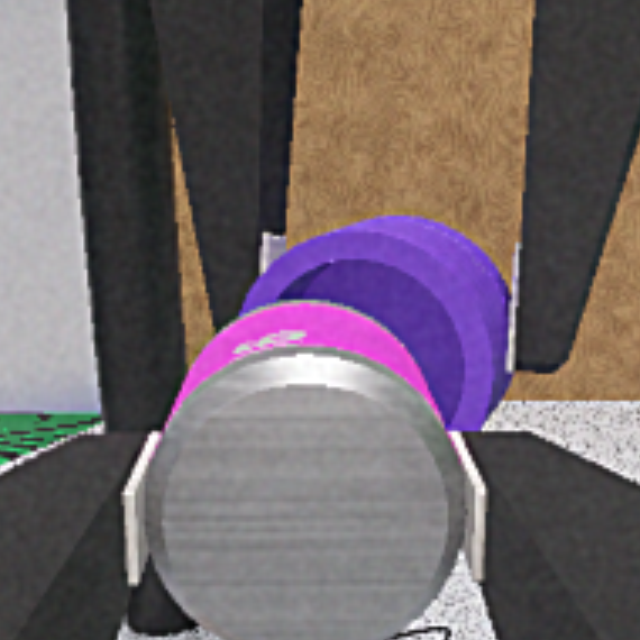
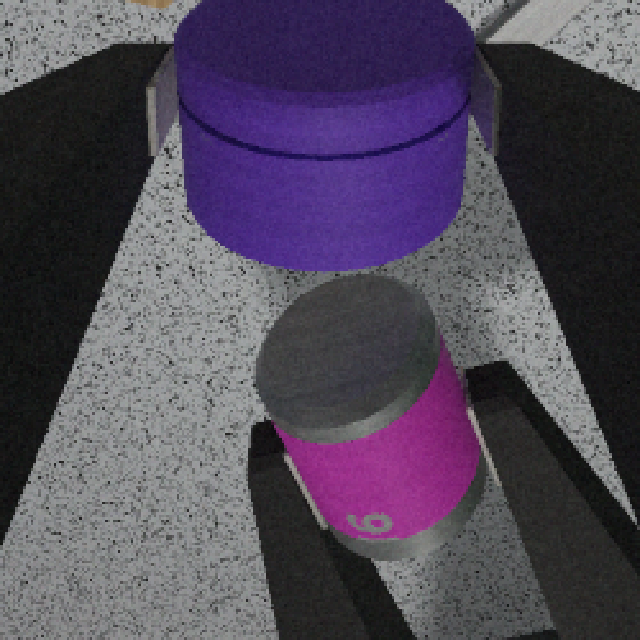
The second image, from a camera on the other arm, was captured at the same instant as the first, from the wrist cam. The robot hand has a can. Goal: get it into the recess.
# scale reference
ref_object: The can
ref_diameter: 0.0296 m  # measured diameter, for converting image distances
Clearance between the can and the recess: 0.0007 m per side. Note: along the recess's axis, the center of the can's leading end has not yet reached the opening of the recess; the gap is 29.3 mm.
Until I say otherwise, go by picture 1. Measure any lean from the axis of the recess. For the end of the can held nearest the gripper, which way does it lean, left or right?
right

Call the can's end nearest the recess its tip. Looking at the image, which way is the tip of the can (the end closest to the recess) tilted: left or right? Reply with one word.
left

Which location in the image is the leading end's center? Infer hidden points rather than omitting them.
(304, 420)

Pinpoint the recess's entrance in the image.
(358, 366)

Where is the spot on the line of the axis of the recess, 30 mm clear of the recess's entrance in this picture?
(284, 421)

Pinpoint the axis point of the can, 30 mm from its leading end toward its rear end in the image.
(305, 506)

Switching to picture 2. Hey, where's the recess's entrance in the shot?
(324, 177)

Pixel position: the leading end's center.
(339, 335)

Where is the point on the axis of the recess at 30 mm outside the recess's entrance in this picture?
(324, 338)

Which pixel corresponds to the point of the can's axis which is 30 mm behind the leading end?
(398, 463)

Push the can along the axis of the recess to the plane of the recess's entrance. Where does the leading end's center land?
(340, 177)

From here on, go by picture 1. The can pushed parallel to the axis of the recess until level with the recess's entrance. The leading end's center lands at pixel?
(373, 367)

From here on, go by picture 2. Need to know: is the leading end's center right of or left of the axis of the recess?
right

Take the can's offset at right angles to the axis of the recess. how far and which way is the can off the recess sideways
2.3 mm right
